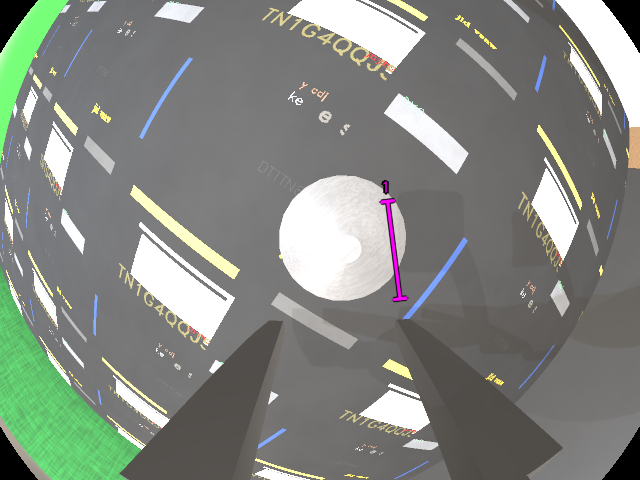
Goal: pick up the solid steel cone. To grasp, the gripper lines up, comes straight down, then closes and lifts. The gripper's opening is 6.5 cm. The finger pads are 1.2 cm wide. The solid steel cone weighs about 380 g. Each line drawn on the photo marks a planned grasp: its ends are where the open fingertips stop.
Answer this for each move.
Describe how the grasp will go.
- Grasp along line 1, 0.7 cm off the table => It slips out as the fingers close.
